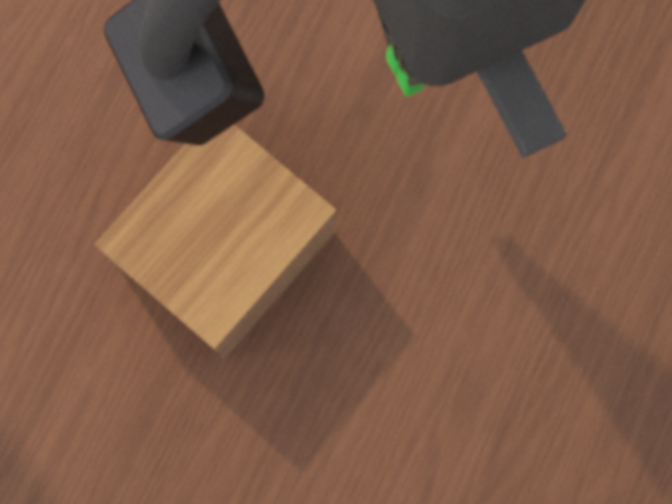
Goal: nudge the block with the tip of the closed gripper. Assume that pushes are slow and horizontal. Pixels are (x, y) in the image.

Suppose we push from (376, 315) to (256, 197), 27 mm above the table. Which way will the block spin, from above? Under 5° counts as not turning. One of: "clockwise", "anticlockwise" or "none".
anticlockwise
